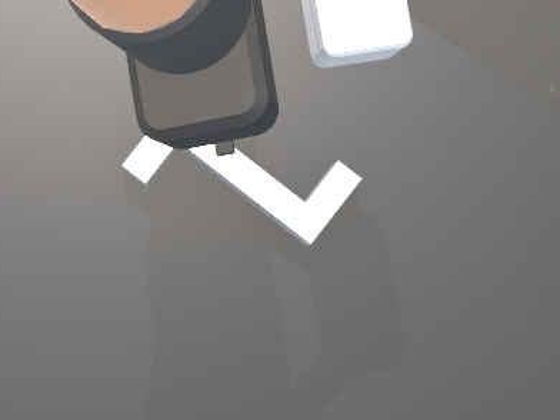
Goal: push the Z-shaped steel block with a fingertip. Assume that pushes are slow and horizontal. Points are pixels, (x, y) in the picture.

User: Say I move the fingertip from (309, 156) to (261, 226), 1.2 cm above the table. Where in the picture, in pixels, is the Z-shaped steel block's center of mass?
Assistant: (240, 173)

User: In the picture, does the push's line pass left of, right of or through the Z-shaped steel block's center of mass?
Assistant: Right of it

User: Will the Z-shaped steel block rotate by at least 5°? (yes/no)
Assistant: yes
